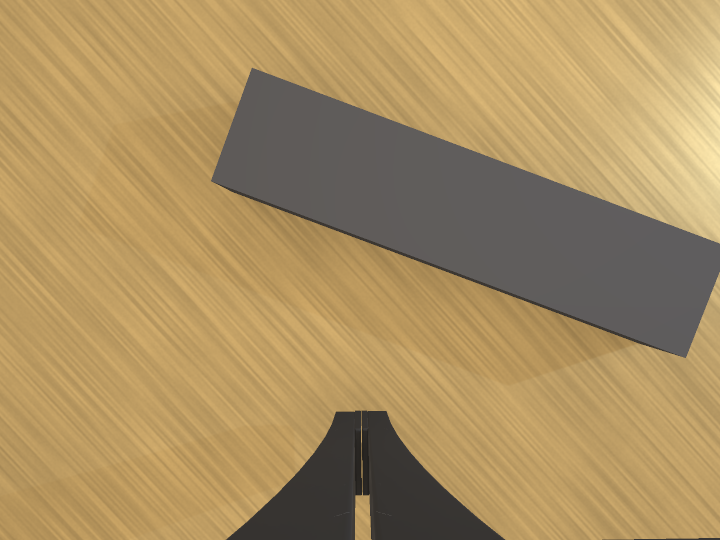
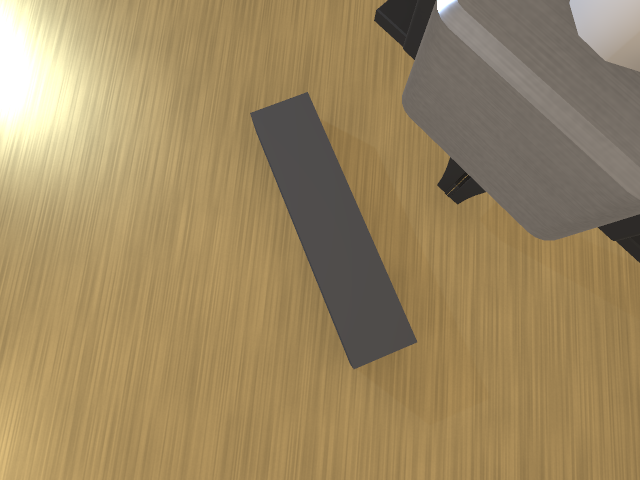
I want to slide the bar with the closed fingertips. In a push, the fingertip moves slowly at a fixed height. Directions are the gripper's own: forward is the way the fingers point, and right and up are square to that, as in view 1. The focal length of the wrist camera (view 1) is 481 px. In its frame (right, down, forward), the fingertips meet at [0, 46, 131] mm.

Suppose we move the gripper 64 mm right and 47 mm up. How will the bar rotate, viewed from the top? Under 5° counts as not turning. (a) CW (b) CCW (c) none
b

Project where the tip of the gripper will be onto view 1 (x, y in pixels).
[596, 263]

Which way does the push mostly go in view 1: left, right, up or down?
right

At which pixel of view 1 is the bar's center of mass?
[462, 217]

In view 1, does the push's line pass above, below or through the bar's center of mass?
Below it

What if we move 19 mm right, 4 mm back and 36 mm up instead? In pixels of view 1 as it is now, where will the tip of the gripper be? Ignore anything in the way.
[431, 306]

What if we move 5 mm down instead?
[361, 457]

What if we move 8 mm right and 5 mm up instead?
[390, 422]

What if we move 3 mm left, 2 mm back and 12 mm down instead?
[349, 488]
